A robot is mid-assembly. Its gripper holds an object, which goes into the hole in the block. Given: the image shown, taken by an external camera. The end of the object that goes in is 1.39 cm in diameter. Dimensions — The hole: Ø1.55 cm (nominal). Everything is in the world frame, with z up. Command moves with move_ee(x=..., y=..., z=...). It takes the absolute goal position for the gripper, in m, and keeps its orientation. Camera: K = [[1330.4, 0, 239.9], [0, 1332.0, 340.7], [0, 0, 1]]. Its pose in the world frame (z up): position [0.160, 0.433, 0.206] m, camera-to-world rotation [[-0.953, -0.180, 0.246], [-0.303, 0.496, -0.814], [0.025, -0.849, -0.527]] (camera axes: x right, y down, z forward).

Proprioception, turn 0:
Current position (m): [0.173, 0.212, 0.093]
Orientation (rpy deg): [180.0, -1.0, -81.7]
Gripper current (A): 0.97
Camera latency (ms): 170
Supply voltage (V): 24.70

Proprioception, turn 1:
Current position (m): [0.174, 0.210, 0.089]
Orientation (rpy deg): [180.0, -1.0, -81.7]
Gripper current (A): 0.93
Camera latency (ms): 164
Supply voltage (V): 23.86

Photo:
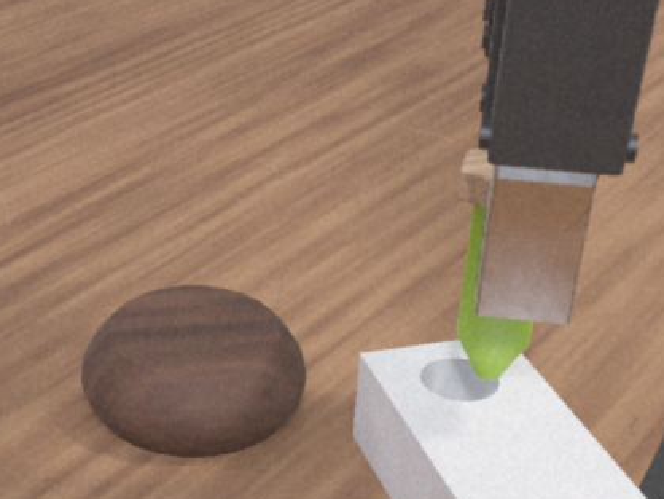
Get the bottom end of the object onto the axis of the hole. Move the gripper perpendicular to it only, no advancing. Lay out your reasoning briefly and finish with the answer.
Now at [0.174, 0.210, 0.089]
Move by [0.005, 0.000, 0.000]
x: 0.174 + 0.005 = 0.179
y: 0.210 + 0.000 = 0.210
z: 0.089 + 0.000 = 0.089
So: move_ee(x=0.179, y=0.210, z=0.089)
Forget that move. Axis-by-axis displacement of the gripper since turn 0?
[0.001, -0.002, -0.004]
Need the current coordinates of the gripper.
[0.174, 0.210, 0.089]
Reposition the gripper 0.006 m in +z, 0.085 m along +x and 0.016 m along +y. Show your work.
Now at [0.174, 0.210, 0.089]
Move by [0.085, 0.016, 0.006]
x: 0.174 + 0.085 = 0.259
y: 0.210 + 0.016 = 0.226
z: 0.089 + 0.006 = 0.095
So: move_ee(x=0.259, y=0.226, z=0.095)
